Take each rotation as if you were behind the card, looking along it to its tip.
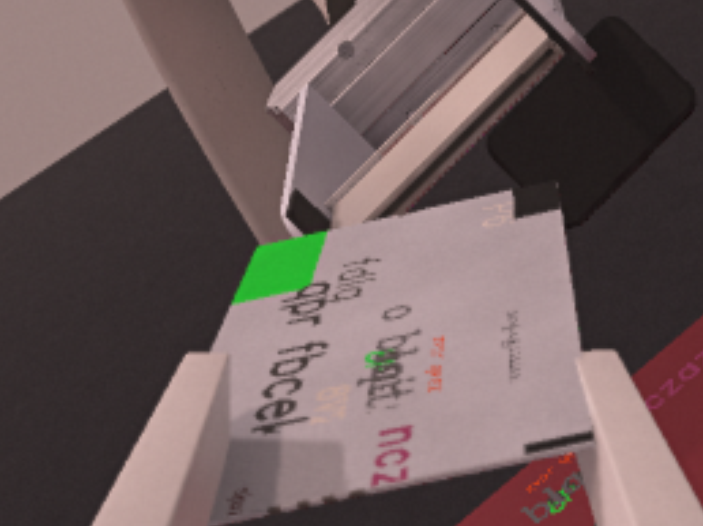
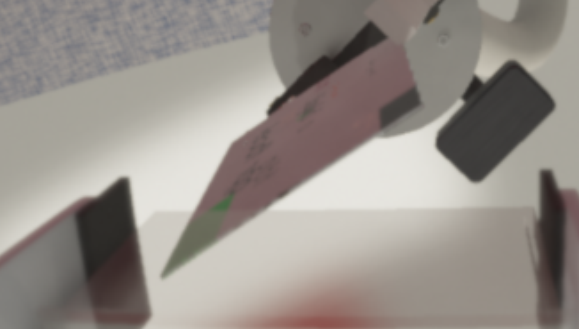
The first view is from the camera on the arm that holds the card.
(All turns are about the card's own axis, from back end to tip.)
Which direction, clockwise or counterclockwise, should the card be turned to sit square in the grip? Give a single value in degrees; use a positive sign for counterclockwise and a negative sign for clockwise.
-14
